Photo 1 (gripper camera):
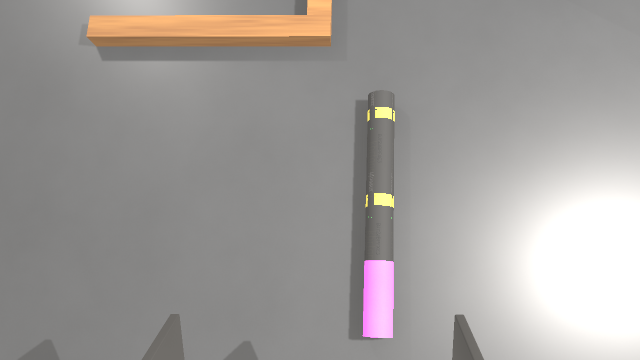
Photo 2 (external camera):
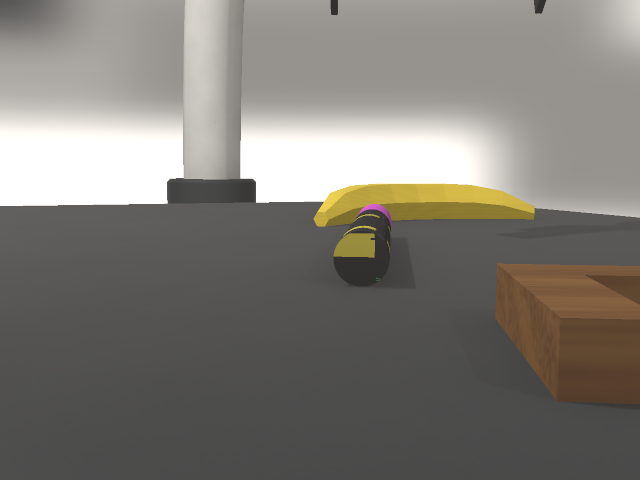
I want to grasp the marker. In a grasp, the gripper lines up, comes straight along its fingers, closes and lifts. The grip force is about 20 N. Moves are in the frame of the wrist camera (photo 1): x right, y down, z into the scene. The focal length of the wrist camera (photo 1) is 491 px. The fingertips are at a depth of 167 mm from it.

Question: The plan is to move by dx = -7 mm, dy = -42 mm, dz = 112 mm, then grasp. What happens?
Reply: A finger hits the marker on the way in.

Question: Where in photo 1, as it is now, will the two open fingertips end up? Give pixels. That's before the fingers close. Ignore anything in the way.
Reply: (224, 203) and (386, 201)

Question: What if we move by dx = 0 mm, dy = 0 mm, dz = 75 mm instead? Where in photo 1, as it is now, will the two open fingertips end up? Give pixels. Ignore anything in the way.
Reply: (225, 290) and (411, 290)
